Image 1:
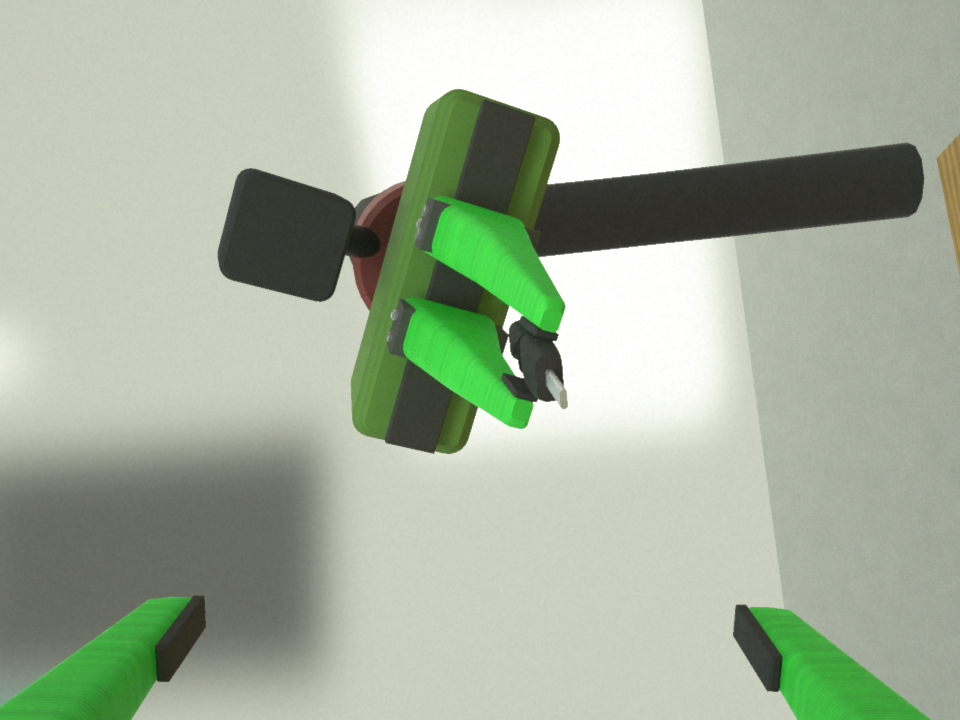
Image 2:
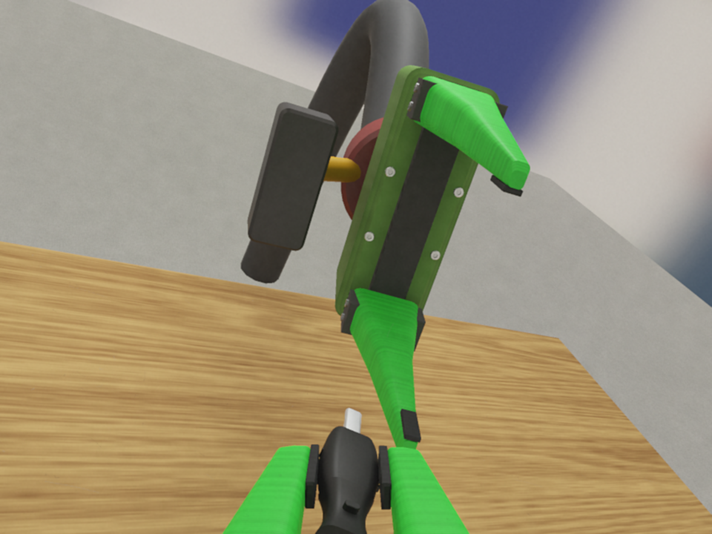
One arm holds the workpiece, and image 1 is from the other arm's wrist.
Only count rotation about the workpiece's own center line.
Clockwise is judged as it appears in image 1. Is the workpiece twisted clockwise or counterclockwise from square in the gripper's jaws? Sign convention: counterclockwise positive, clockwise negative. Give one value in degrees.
22.7
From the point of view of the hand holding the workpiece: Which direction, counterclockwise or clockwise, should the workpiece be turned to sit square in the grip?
Counterclockwise
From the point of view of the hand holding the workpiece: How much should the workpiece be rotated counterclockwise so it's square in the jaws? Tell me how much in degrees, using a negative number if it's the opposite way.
22.7
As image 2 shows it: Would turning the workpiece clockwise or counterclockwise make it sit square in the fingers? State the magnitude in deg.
Counterclockwise, 22.7°
